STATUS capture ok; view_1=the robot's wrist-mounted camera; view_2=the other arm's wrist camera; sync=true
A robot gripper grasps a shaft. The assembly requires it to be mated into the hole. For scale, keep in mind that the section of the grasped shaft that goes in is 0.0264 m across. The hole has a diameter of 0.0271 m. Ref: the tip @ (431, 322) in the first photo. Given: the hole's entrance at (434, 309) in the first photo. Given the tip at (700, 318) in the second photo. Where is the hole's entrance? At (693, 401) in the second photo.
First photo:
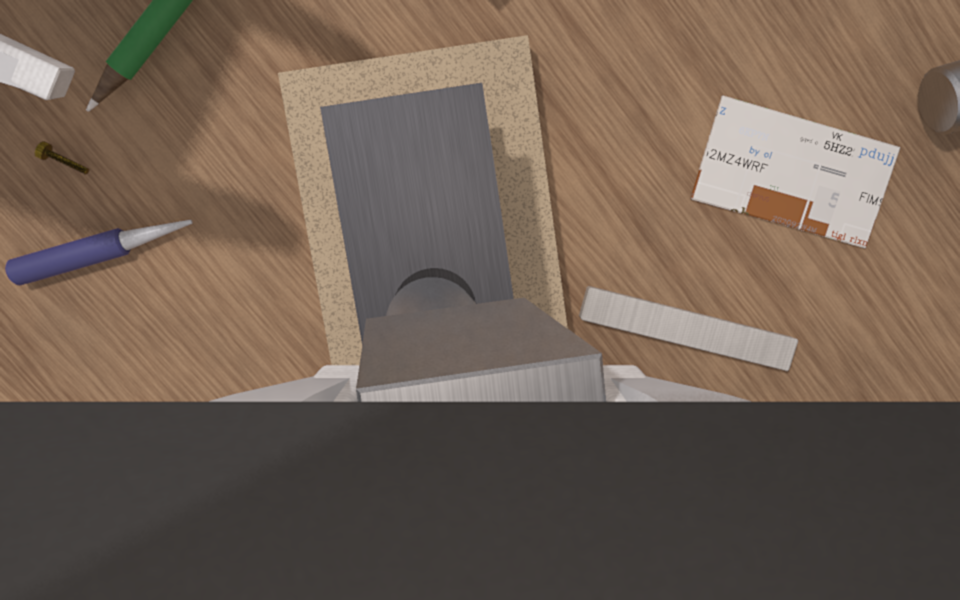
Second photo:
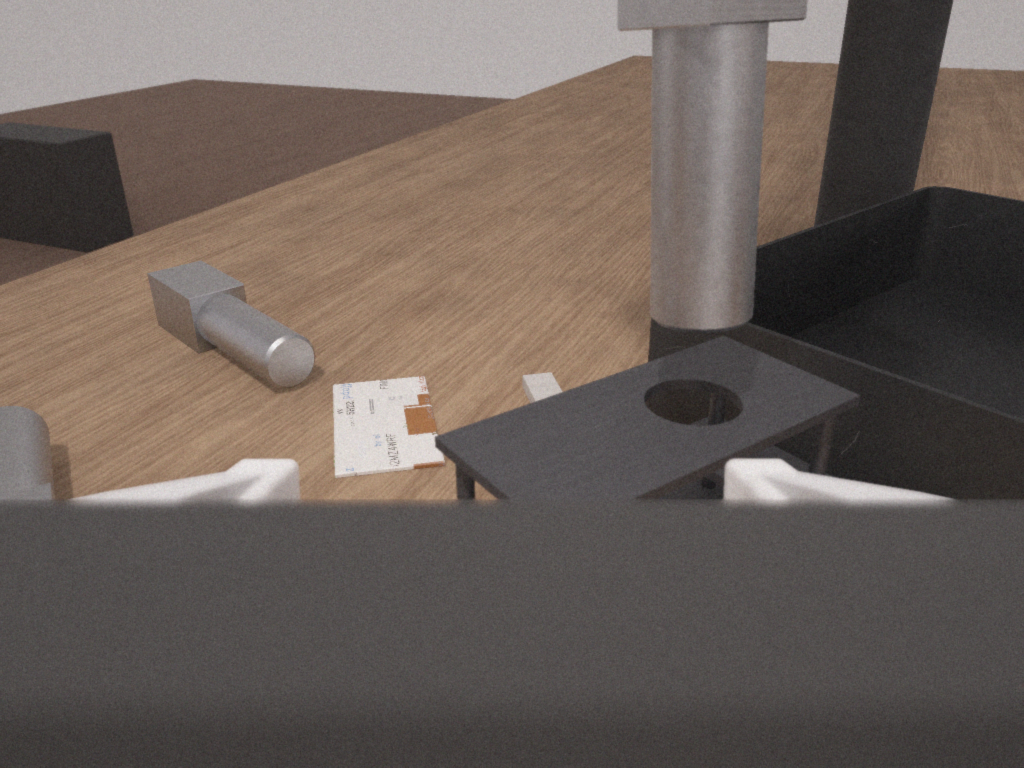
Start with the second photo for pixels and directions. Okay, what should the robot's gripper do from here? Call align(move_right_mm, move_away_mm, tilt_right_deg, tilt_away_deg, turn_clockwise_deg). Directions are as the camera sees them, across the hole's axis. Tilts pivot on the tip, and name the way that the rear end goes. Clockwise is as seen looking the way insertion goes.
align(0.2, 0.2, 4, -4, 0)
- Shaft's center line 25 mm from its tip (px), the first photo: (438, 338)
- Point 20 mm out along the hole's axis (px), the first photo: (432, 320)
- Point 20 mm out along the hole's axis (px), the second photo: (699, 335)
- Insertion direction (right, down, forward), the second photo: [0.01, 0.89, 0.46]
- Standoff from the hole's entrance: 24.9 mm
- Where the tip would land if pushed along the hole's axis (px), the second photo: (692, 401)
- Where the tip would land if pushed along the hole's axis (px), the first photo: (434, 309)
